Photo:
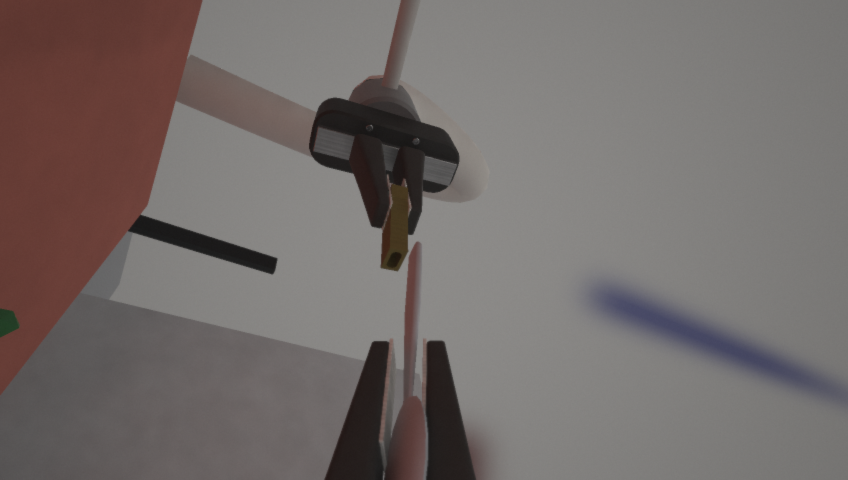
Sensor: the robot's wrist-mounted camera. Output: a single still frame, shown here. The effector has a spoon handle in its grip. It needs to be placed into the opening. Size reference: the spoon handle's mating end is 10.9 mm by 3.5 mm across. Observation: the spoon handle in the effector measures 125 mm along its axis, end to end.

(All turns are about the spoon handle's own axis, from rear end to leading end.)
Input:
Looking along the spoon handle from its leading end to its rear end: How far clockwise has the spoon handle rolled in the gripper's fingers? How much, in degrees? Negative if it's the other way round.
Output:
-26
